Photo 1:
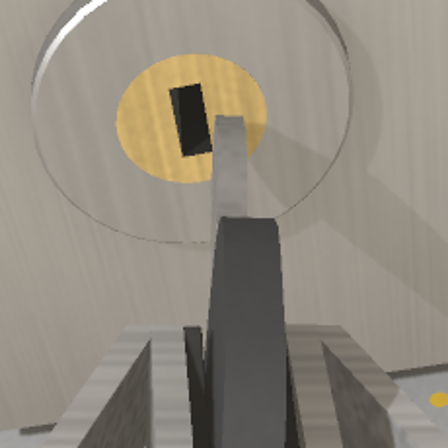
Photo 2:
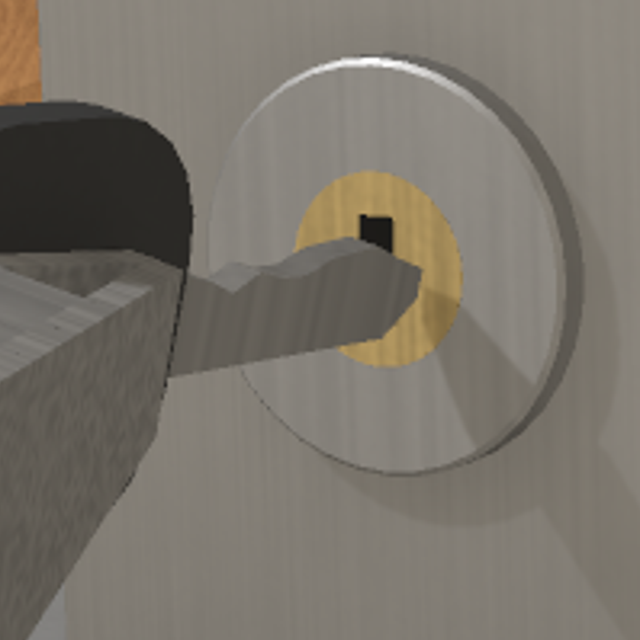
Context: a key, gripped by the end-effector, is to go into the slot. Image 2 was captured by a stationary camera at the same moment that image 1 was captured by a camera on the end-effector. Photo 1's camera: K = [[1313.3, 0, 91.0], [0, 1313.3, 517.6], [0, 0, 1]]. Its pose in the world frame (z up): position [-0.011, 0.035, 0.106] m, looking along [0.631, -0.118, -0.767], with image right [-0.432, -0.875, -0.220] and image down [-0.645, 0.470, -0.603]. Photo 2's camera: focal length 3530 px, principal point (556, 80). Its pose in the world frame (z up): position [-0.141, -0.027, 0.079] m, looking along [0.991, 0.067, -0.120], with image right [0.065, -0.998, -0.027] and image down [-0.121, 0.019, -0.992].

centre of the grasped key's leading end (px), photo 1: (228, 126)
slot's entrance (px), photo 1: (191, 121)
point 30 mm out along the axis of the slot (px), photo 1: (211, 381)
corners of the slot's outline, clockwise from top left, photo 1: (168, 88), (200, 82), (213, 151), (182, 157)
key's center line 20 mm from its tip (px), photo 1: (230, 278)
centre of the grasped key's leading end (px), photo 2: (405, 278)
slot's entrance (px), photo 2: (377, 269)
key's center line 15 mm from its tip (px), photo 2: (257, 302)
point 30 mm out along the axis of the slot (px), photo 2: (84, 357)
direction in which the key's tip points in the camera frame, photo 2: [0.54, -0.05, 0.84]
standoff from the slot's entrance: 1.5 mm
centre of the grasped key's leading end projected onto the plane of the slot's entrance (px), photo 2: (417, 274)
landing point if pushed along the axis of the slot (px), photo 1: (227, 115)
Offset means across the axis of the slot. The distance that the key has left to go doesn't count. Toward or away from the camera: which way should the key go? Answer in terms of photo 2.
Away from the camera
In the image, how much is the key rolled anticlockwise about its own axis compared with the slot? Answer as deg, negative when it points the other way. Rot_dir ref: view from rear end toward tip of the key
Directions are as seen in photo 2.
-13
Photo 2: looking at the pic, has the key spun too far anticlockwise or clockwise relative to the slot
clockwise
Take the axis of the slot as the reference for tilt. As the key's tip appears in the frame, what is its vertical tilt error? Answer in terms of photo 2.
Tip tilted down
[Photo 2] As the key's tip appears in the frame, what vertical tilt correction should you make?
Tip tilted up
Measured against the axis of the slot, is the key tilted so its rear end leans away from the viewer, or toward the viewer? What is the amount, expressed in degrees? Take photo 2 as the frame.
1° away
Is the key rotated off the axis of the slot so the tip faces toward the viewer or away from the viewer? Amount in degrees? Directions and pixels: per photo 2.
1° toward
